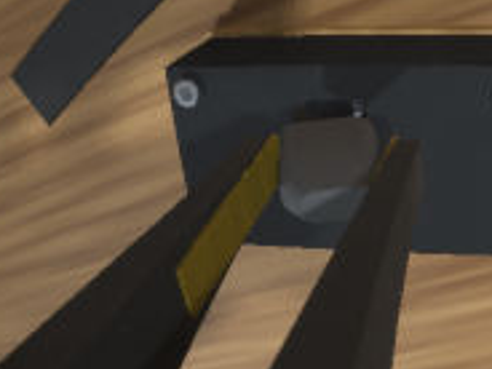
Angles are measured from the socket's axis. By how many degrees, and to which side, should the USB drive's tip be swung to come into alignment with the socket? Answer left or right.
21 degrees, right
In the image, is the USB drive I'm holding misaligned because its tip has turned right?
No
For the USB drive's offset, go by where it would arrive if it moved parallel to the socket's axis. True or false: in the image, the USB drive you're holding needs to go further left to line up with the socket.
False
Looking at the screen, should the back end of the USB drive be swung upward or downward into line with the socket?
upward
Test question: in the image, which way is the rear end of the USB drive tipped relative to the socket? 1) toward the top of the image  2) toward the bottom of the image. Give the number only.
2
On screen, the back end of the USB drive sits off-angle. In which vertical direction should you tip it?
Up
